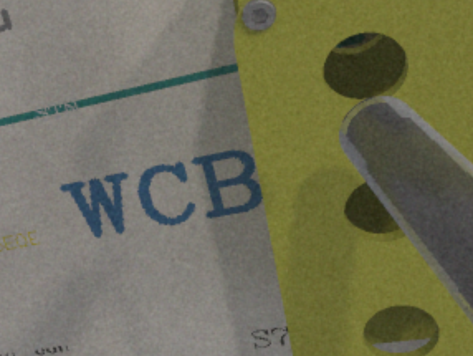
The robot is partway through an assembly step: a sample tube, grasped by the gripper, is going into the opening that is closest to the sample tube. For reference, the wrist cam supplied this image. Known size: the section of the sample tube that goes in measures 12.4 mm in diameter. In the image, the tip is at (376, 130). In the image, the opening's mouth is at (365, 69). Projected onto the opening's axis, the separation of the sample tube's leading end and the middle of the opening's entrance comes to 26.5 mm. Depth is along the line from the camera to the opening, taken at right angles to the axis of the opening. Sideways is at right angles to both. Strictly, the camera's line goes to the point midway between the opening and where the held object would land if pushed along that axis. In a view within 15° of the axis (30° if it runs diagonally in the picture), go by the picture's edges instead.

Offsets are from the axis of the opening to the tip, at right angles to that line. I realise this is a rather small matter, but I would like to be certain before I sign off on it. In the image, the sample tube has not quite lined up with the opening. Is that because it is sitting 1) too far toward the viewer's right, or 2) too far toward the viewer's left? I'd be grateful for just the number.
2

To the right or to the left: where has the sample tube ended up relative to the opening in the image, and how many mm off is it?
To the left, 0.8 mm

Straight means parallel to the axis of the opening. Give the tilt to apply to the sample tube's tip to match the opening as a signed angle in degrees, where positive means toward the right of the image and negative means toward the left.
+9.0°

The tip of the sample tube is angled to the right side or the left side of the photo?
It is angled to the left side.

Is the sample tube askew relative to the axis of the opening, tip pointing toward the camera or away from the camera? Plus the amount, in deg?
Away, 6.5 degrees

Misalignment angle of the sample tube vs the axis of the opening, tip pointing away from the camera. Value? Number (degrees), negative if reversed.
+6.5
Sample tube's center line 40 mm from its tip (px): (454, 215)
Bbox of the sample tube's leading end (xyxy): [341, 98, 412, 162]
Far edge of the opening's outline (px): (374, 104)
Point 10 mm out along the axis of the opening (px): (371, 91)
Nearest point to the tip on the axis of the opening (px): (382, 130)
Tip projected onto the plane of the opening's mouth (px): (360, 70)
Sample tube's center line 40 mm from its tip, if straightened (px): (411, 258)
